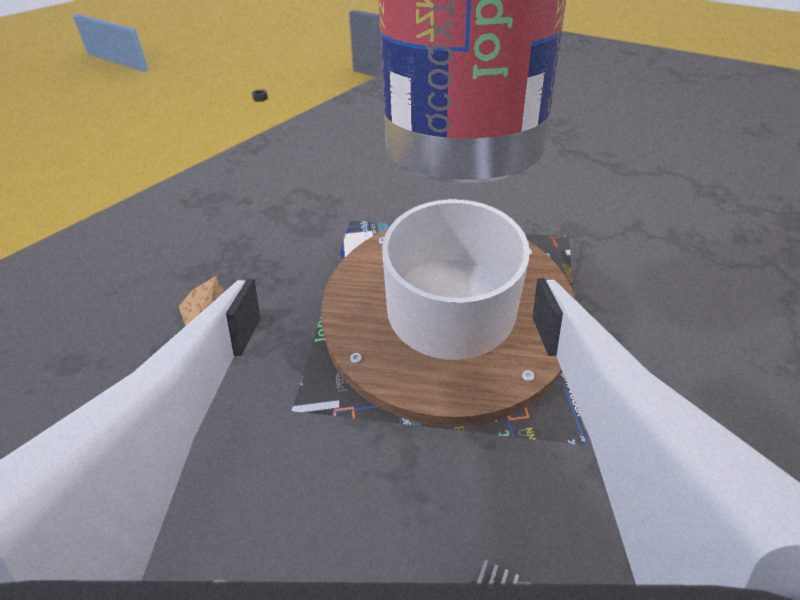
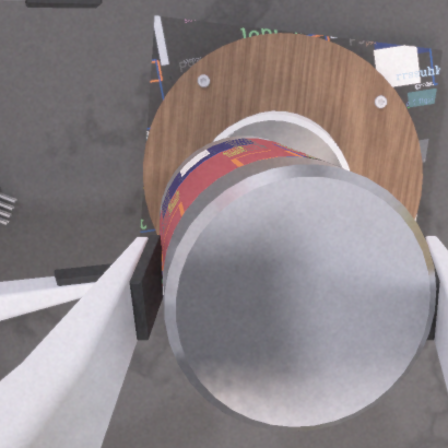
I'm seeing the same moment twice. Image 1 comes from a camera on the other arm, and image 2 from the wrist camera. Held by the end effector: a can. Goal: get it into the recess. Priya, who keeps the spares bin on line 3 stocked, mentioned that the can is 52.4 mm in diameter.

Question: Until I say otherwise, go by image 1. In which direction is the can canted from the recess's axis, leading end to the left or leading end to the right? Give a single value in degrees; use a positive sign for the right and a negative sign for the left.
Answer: 1
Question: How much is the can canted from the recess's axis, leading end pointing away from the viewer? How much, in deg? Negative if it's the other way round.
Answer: -11
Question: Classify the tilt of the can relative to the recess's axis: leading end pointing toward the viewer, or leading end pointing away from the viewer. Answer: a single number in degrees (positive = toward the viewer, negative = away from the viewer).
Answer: 11
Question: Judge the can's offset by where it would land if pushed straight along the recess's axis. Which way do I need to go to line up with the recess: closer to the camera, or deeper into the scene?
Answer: Deeper into the scene.
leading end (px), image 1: (464, 150)
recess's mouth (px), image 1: (455, 246)
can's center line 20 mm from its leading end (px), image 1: (466, 89)
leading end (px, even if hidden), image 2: (243, 220)
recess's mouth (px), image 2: (273, 195)
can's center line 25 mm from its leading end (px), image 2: (254, 234)
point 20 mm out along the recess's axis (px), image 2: (271, 203)
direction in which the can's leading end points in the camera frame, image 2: [-0.19, -0.22, 0.96]
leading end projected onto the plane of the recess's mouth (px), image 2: (254, 196)
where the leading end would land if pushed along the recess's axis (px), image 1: (456, 258)
